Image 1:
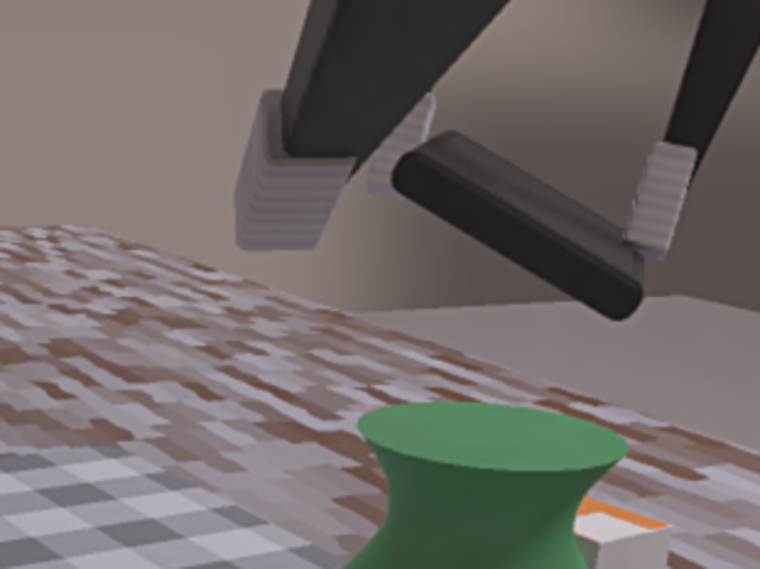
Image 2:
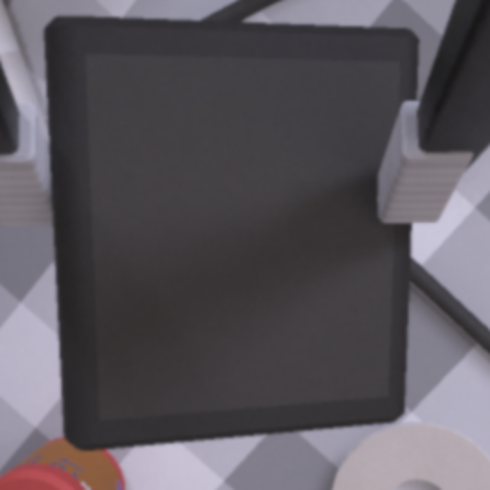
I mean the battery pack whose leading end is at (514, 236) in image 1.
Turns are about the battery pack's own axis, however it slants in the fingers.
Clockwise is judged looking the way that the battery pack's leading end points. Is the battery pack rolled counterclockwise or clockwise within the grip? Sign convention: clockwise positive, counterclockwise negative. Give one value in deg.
-18
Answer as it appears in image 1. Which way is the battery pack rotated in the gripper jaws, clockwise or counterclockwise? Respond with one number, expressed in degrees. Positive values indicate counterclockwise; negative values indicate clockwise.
-18
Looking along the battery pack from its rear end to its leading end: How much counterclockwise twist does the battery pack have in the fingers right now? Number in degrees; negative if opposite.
18
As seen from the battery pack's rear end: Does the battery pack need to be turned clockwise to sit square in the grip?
yes
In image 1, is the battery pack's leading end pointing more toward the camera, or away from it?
toward
